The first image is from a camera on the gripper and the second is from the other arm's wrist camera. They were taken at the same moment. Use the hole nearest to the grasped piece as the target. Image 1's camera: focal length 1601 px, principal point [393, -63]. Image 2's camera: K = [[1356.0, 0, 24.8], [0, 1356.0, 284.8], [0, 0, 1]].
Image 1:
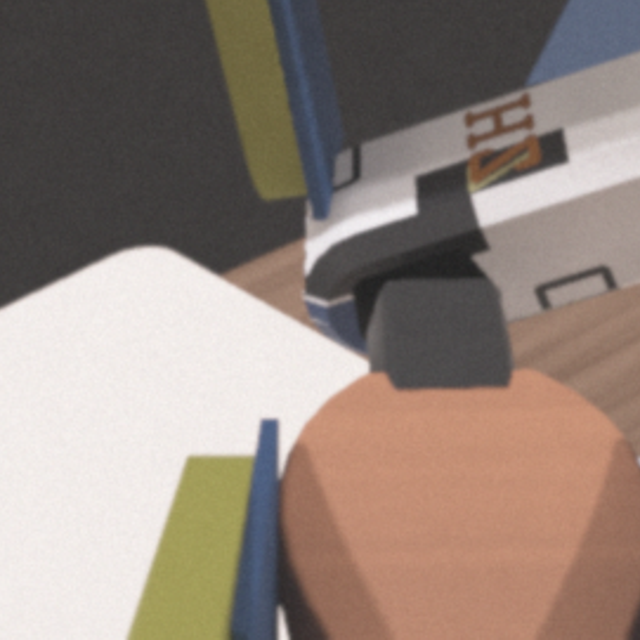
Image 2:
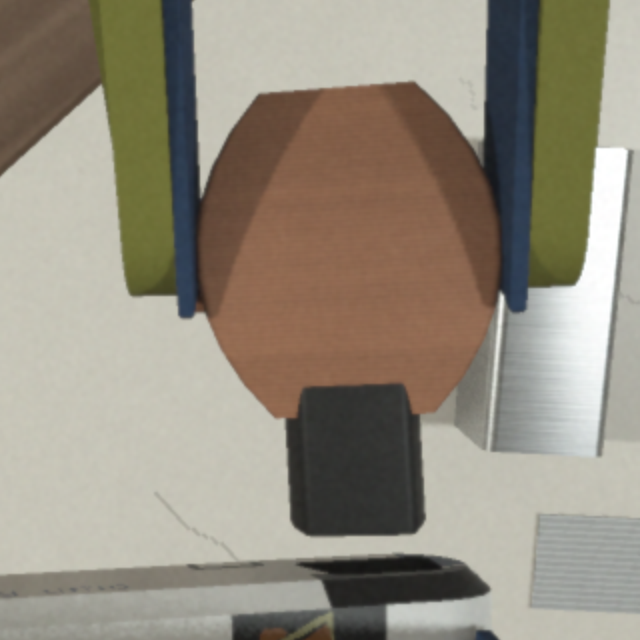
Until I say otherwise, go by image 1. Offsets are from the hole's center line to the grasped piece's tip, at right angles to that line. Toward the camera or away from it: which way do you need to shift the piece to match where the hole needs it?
Away
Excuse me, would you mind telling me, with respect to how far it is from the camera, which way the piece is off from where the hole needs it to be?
Too near the camera
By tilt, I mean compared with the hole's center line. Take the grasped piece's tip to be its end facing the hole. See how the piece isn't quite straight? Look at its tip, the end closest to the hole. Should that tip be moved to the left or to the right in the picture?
Right
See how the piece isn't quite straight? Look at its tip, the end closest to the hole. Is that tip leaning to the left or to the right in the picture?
Left
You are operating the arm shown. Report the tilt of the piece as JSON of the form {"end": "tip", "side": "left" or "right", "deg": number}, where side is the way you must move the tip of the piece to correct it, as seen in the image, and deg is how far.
{"end": "tip", "side": "right", "deg": 2}
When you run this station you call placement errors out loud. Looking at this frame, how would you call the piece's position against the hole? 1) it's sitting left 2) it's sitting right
2
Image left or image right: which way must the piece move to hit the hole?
Image left
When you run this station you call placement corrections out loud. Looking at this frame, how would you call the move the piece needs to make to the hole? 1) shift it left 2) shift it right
1
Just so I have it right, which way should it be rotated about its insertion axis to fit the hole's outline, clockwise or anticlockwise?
Anticlockwise
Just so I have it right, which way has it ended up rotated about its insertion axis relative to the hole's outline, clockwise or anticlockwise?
Clockwise
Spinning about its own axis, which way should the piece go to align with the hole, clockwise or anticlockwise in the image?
It should go anticlockwise.
